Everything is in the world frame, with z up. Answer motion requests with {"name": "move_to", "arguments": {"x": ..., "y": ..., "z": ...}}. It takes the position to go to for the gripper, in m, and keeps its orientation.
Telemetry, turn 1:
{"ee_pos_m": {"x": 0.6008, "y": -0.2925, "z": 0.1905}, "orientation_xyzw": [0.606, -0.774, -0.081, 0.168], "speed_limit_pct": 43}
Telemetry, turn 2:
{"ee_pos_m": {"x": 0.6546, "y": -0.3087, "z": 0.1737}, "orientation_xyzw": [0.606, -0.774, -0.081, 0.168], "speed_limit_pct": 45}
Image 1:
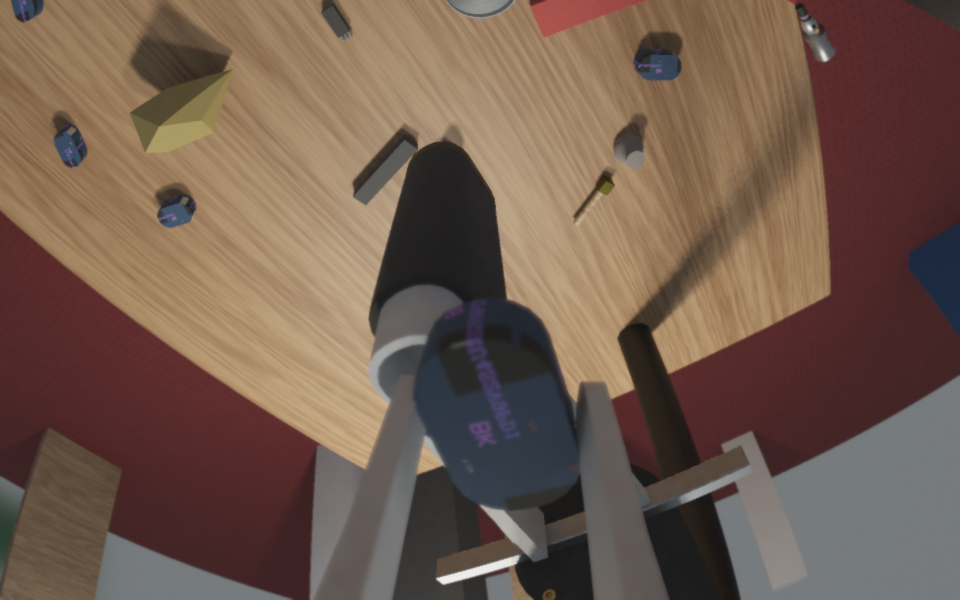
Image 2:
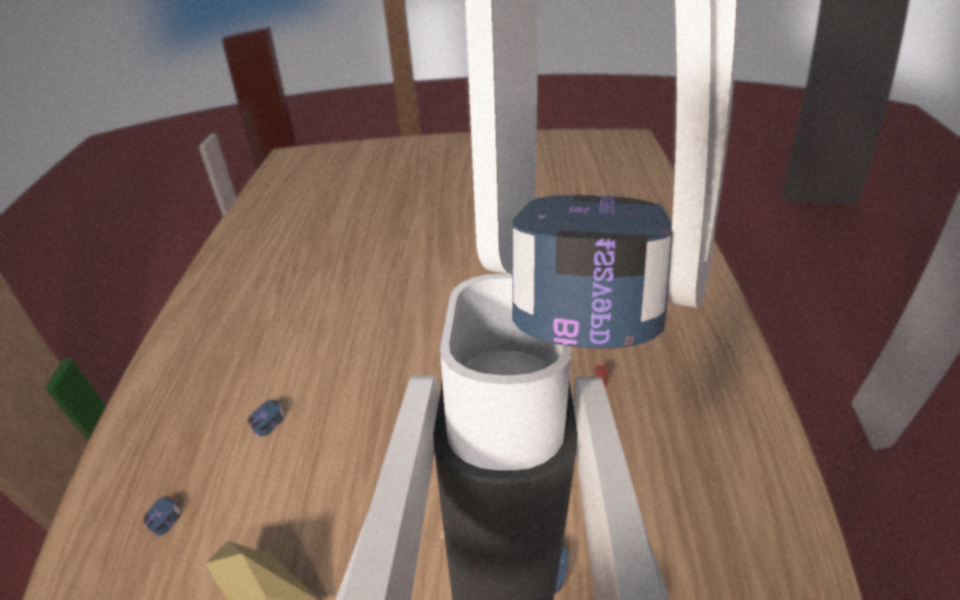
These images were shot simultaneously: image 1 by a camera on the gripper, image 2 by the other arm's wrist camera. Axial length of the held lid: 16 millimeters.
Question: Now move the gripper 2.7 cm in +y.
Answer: {"name": "move_to", "arguments": {"x": 0.6546, "y": -0.2817, "z": 0.1737}}
